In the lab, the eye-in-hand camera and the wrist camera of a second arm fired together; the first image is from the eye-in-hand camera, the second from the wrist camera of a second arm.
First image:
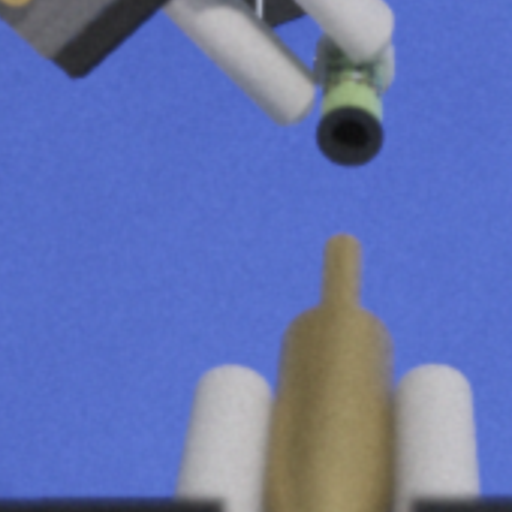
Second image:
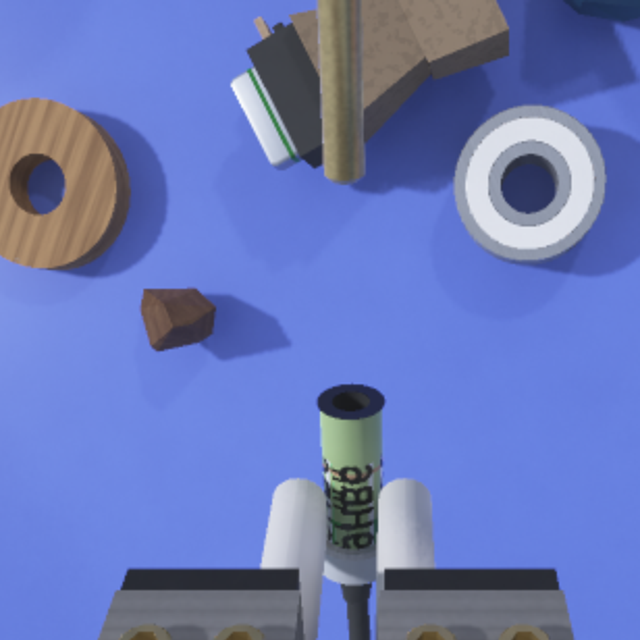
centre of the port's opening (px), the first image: (349, 136)
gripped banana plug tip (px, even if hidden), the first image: (343, 248)
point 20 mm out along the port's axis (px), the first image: (344, 221)
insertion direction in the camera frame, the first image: [-0.01, -0.56, 0.83]
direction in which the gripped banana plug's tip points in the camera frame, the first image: [-0.01, -0.56, 0.83]
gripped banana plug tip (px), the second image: (344, 179)
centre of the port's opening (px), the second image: (350, 401)
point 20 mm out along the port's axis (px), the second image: (346, 233)
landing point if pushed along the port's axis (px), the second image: (350, 401)
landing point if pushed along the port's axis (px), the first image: (349, 136)
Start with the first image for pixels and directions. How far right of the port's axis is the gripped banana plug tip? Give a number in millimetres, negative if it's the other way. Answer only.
0.0
